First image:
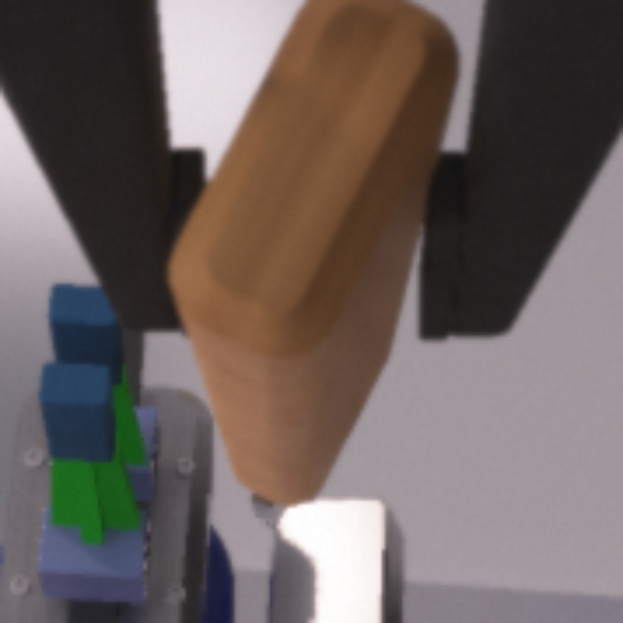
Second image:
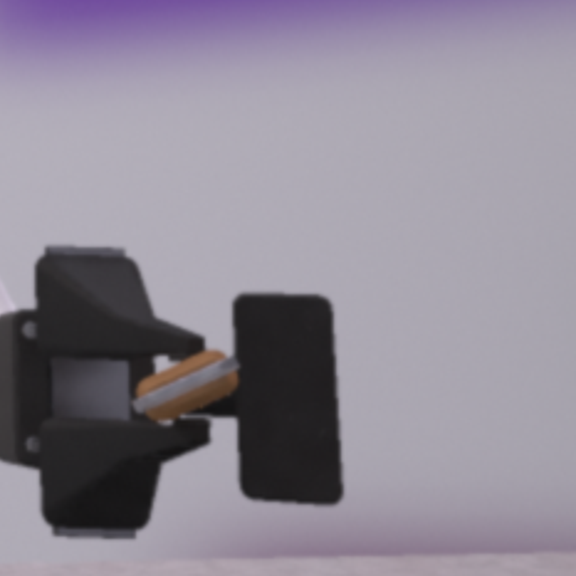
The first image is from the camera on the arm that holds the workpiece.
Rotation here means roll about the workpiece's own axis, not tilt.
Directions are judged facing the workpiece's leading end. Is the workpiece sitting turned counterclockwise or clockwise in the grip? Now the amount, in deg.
Counterclockwise, 26°
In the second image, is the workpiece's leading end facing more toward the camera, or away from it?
Toward
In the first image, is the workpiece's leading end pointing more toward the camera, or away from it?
Away
